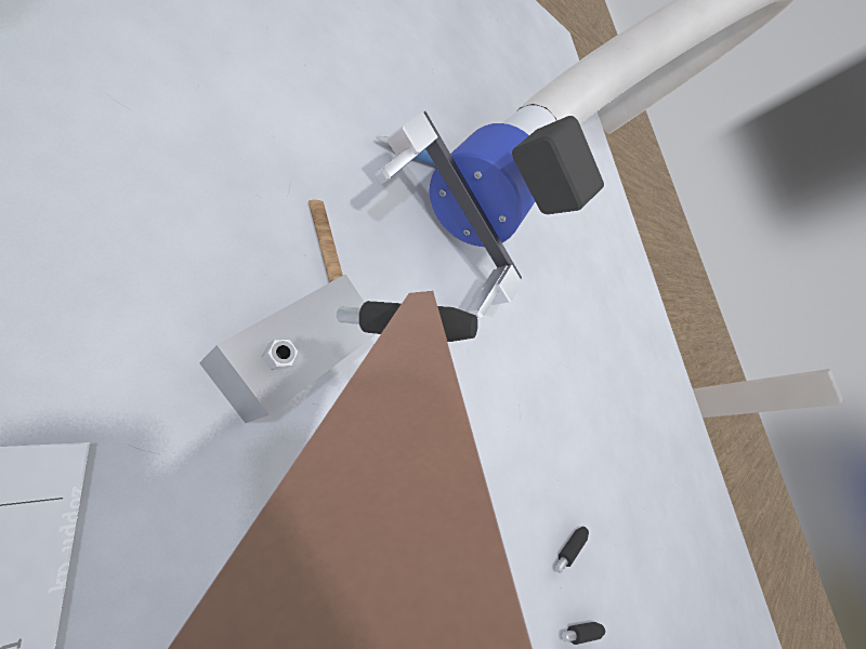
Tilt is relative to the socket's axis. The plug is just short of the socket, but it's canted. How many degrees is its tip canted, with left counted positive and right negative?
+29°
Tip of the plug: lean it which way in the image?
Right
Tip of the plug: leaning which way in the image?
Left
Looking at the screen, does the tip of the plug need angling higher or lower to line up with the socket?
Lower
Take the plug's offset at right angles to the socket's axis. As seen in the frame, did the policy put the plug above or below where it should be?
Above
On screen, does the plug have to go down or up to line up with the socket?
Down
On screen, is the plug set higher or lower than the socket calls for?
higher
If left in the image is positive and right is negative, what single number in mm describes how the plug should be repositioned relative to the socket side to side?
+2.8 mm
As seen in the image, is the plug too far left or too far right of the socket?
Too far right
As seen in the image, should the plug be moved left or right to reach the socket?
Left
